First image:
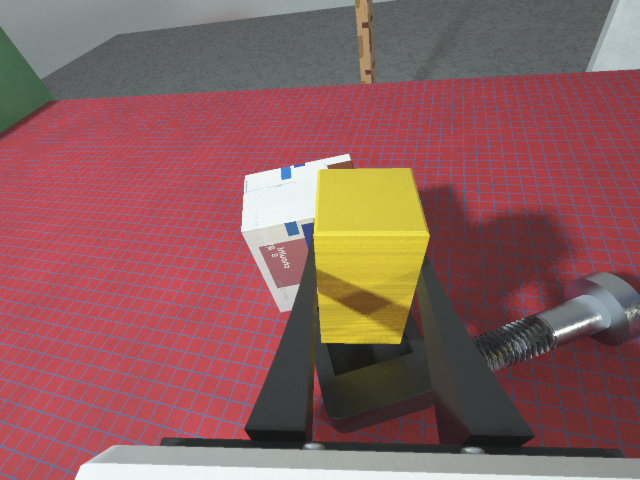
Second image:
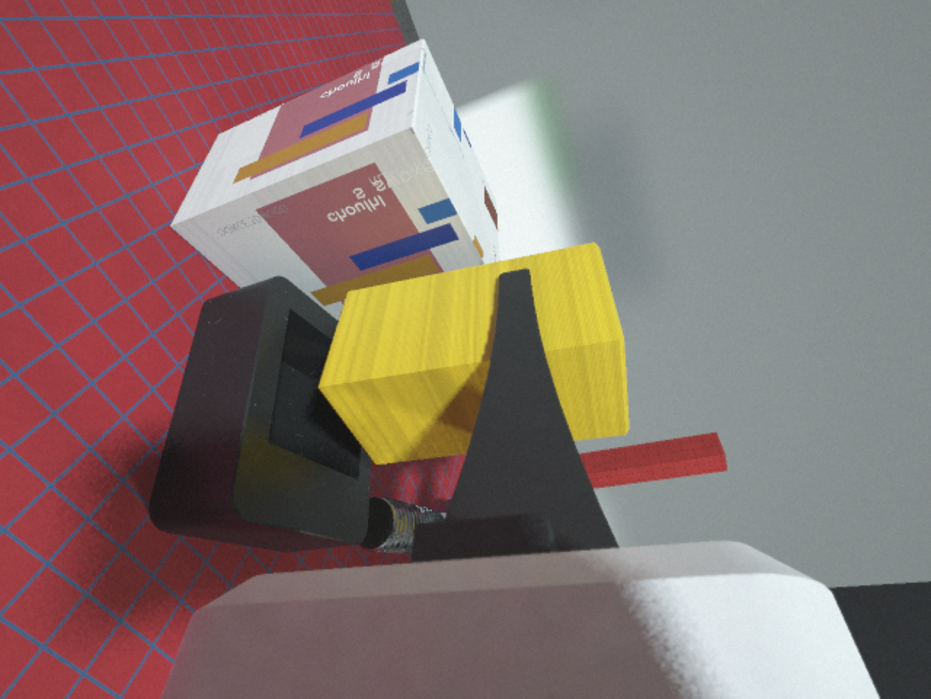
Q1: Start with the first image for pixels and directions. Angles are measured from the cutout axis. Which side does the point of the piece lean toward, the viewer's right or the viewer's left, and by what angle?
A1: The viewer's left, 7°

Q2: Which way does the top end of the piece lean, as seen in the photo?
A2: Right

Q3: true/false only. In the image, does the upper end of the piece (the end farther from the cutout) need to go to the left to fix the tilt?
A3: true

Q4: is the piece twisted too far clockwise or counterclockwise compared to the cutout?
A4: clockwise

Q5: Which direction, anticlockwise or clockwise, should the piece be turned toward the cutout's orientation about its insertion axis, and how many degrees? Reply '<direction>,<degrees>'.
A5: anticlockwise,15

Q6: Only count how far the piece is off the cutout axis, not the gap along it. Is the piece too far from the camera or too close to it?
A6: Too far from the camera, by 4.3 mm.
